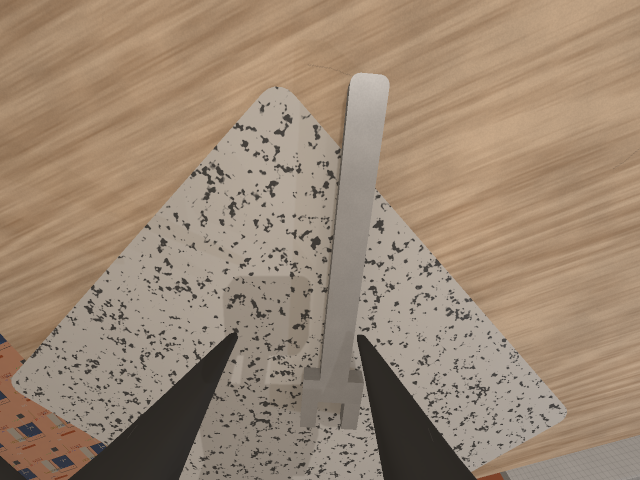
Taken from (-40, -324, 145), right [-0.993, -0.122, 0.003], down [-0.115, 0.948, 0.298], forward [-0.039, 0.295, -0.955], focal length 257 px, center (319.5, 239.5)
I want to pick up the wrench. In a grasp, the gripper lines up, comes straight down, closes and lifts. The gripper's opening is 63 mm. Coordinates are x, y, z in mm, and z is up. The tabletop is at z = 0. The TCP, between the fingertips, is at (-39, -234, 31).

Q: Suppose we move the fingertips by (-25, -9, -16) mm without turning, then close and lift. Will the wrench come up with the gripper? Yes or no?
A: No

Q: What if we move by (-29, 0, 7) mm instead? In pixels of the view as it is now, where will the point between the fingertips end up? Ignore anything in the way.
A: (353, 351)

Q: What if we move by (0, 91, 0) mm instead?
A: (283, 456)

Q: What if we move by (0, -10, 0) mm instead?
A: (299, 321)
